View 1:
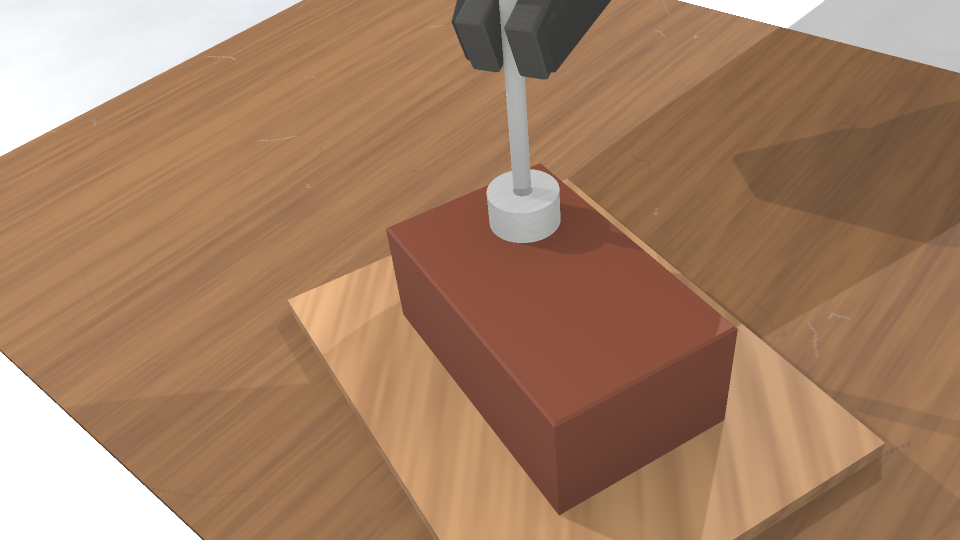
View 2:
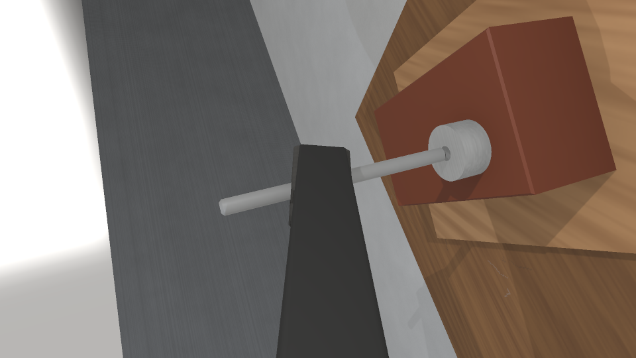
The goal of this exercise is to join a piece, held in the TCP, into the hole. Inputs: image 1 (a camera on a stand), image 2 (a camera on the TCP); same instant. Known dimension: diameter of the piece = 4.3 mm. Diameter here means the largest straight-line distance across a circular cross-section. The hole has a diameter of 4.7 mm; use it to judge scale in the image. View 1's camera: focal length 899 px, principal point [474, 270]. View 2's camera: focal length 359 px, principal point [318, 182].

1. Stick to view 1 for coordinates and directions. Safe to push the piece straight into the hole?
Yes. It's lined up and straight, so slide it straight in.

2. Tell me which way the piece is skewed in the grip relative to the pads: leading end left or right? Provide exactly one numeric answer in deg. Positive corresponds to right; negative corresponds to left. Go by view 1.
-1
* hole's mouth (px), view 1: [522, 190]
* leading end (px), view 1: [522, 186]
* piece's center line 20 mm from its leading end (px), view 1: [517, 115]
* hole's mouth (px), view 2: [445, 153]
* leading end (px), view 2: [442, 154]
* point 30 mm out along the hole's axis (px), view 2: [357, 174]
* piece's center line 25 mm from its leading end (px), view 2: [369, 171]
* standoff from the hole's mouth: 1.1 mm
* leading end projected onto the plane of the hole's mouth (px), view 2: [445, 153]
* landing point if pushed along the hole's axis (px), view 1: [522, 190]
